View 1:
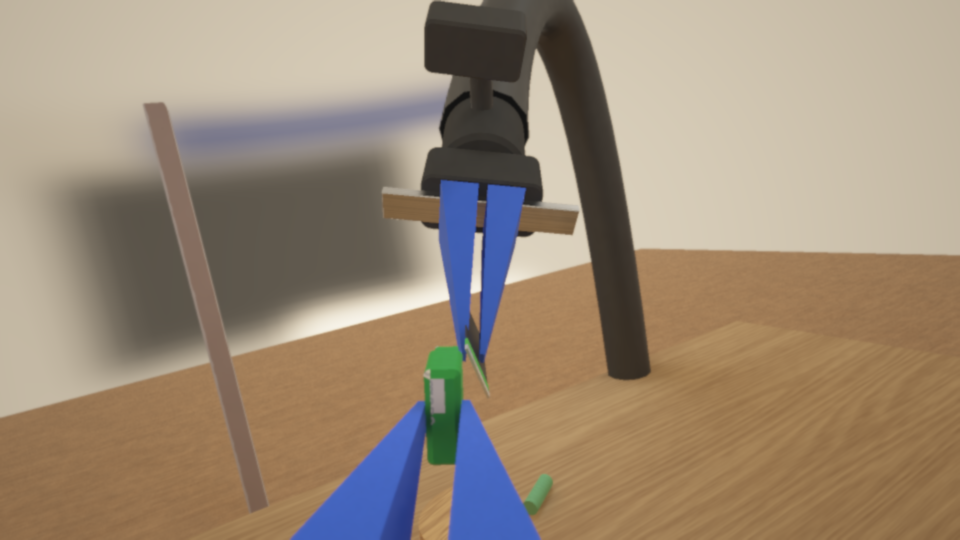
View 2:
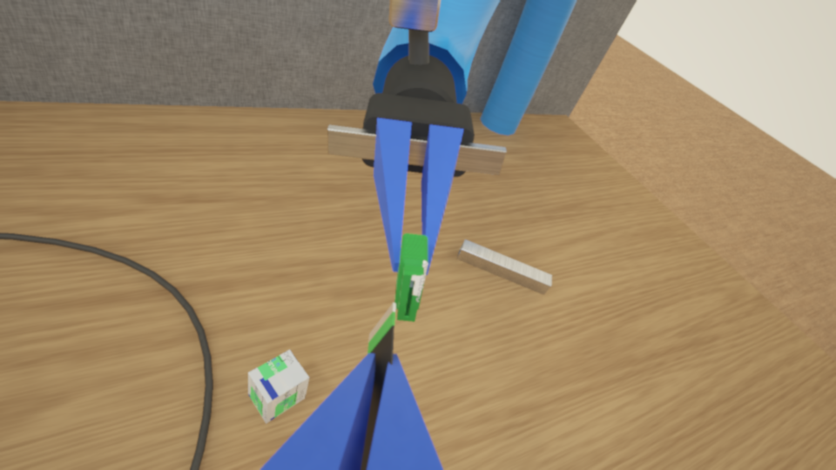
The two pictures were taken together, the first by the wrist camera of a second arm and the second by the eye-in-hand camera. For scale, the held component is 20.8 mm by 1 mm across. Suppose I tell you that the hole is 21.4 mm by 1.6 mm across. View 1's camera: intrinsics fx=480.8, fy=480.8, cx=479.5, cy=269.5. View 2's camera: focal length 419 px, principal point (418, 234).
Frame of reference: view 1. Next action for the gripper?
Twist the held component 21 deg counterclockwise, as seen from its tail end. Shift the held component 10 mm left. Then push it straight in.
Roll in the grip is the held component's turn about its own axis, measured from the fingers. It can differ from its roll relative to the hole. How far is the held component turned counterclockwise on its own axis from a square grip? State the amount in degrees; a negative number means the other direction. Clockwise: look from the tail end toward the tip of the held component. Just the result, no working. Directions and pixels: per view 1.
-28
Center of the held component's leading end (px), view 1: (477, 373)
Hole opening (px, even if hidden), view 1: (448, 385)
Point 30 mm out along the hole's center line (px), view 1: (452, 351)
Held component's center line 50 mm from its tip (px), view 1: (474, 326)
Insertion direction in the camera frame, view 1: [0.01, 0.21, -0.98]
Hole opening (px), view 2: (409, 299)
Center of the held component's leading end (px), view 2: (382, 319)
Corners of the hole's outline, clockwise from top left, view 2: (410, 280), (414, 281), (408, 316), (404, 316)
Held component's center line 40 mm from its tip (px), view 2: (374, 424)
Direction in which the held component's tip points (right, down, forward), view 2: [-0.01, -0.64, 0.77]
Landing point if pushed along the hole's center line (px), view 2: (384, 298)
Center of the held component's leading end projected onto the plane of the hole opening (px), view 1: (477, 386)
